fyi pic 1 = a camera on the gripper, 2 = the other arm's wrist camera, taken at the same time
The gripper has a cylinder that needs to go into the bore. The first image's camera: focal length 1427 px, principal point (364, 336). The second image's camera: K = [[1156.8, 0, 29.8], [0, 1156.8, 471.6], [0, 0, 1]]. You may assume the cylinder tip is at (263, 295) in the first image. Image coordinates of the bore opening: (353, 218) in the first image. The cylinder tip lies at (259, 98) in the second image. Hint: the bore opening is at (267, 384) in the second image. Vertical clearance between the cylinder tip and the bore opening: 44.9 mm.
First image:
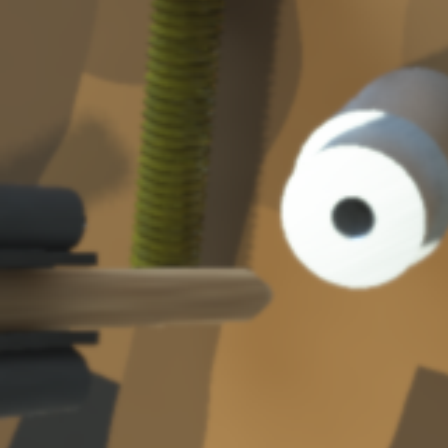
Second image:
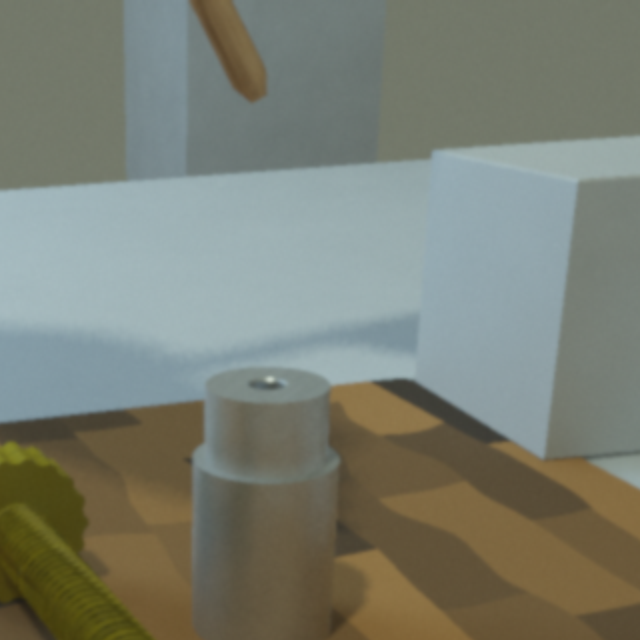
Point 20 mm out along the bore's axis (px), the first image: (315, 264)
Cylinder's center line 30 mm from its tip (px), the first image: (58, 299)
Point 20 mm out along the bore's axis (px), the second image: (270, 263)
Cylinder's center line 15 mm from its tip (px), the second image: (214, 9)
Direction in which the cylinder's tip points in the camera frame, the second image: [0.50, 0.83, 0.24]
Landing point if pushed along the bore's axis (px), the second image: (253, 376)
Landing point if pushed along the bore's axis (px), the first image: (358, 184)
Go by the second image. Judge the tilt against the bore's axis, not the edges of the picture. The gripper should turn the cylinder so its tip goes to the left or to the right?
So the tip goes to the left.
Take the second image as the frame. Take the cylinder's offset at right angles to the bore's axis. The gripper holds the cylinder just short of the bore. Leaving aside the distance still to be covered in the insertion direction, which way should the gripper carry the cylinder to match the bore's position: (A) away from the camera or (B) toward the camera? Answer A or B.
B
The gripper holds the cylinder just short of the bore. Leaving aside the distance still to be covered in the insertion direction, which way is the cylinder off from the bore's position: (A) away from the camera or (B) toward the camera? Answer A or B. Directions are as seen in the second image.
A
